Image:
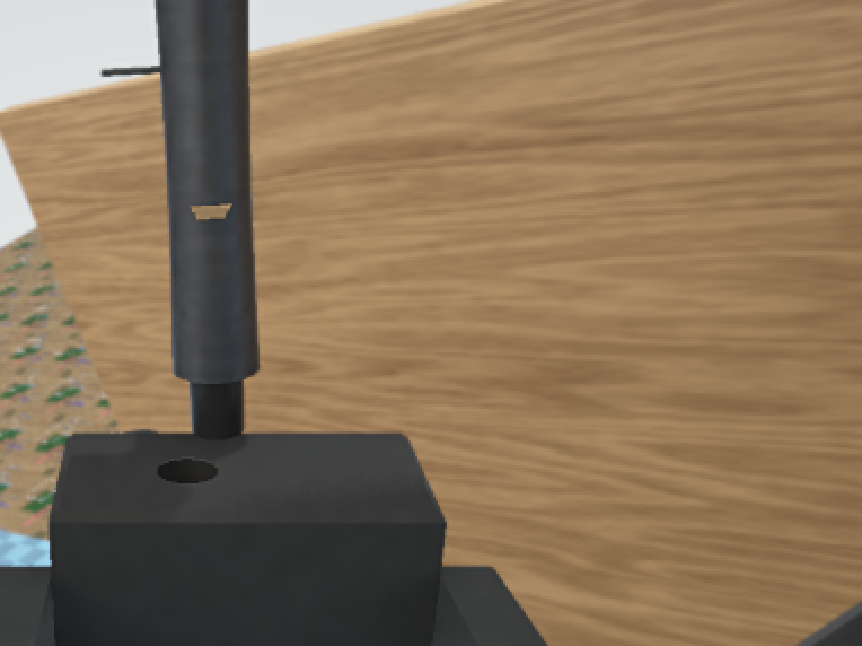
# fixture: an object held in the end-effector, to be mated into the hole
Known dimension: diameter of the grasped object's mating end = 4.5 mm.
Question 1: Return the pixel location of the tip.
[218, 430]
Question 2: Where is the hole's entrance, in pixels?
[187, 470]
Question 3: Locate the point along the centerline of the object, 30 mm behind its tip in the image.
[203, 43]
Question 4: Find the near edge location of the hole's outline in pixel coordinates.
[186, 483]
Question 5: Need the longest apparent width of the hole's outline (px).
61 px
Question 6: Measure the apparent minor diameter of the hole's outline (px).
25 px
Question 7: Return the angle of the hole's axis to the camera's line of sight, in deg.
66 degrees
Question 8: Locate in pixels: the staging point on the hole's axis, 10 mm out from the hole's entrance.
[187, 347]
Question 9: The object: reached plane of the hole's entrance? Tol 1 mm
yes
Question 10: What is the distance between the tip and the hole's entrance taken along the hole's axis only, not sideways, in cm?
0.03 cm
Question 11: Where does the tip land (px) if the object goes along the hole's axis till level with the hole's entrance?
[218, 432]
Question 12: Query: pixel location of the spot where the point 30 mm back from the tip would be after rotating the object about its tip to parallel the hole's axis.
[225, 43]
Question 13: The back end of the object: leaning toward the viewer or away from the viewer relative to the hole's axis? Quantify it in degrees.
0 degrees
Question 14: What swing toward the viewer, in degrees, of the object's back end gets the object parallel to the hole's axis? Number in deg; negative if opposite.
0
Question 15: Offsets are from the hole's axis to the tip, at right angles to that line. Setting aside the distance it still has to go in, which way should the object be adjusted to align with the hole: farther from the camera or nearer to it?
Nearer
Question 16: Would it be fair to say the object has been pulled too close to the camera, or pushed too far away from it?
pushed
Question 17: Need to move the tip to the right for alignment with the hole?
no
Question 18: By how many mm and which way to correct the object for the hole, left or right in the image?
2.5 mm left
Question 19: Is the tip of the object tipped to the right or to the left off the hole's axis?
right
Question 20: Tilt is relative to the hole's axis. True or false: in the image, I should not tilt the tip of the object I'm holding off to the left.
False
